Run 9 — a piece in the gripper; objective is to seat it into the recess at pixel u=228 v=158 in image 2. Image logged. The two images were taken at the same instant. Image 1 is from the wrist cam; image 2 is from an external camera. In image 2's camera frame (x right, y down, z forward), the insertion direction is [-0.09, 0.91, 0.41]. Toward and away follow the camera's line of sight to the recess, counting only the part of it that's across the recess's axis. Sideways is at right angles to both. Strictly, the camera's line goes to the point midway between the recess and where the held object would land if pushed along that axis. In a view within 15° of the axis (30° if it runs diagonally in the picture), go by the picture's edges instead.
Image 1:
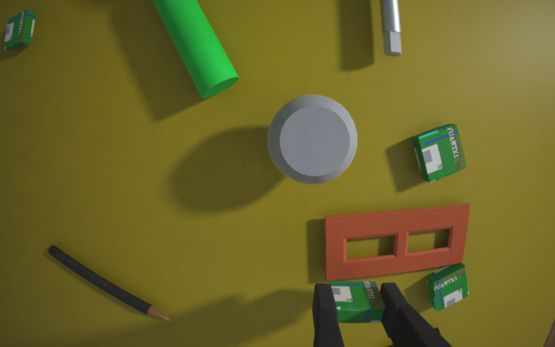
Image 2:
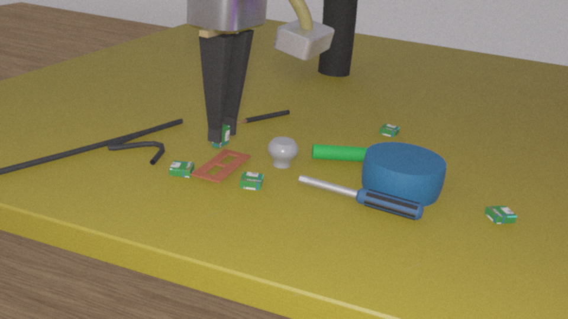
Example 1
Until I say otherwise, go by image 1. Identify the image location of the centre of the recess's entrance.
[371, 248]
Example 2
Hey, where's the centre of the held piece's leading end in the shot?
[351, 287]
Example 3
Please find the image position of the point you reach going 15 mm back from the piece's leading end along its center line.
[355, 306]
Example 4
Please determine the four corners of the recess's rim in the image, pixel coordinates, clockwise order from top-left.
[347, 240], [395, 235], [393, 255], [346, 260]
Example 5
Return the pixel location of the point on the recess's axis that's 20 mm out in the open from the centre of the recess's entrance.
[383, 267]
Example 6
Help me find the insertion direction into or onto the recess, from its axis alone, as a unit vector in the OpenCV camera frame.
[0.02, -0.18, 0.98]
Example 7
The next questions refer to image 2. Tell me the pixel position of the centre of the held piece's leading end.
[220, 145]
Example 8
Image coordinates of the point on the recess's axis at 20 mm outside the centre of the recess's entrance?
[229, 142]
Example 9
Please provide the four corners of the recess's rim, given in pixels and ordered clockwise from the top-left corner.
[219, 161], [229, 153], [237, 155], [227, 163]
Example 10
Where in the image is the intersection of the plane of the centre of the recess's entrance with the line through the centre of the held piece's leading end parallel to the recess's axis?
[220, 151]
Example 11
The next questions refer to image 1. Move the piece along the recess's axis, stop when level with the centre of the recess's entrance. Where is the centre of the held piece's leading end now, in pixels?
[348, 279]
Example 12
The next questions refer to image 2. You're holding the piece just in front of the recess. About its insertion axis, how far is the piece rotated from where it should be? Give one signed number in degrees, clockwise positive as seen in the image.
+6°
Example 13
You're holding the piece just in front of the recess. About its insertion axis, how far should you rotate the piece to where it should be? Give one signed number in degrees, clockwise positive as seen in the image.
-6°
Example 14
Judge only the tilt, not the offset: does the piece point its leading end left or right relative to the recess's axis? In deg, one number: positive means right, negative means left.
-1
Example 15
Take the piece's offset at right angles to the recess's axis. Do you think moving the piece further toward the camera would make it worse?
No
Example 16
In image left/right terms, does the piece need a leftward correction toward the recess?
No
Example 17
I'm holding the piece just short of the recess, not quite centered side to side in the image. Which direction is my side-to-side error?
Leftward.
